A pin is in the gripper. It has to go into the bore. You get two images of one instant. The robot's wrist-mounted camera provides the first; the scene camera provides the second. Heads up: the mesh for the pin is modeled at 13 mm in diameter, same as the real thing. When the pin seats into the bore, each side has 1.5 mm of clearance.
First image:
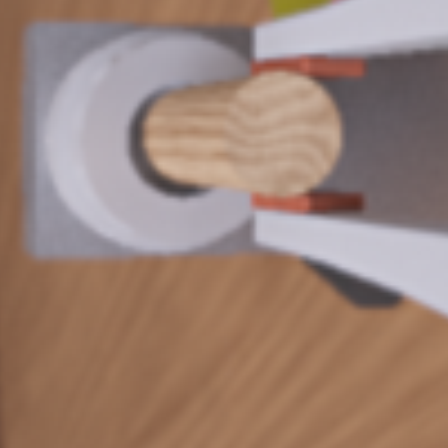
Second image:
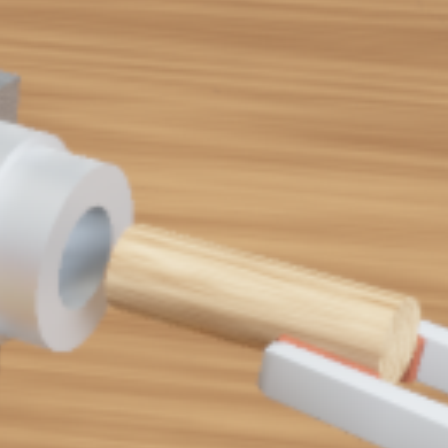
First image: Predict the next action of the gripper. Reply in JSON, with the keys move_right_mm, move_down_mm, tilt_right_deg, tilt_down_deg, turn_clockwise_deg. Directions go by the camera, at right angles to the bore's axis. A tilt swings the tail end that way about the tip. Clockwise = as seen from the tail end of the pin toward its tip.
{"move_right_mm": 0.2, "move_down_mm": 0.9, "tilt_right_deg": 0, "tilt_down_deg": 0, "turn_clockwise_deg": 0}
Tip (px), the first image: (192, 134)
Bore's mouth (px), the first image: (183, 140)
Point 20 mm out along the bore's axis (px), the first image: (219, 141)
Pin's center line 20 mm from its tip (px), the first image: (230, 134)
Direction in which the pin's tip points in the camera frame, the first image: [-0.28, 0.00, 0.96]
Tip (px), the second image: (127, 266)
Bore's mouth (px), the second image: (85, 258)
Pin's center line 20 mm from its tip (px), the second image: (254, 301)
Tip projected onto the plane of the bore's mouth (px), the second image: (88, 255)
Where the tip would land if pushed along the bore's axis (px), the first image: (182, 134)
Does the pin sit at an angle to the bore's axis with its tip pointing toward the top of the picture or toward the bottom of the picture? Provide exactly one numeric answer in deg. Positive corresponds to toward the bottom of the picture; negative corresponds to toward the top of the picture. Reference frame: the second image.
0
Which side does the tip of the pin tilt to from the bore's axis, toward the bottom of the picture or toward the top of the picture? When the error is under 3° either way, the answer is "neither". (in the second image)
neither
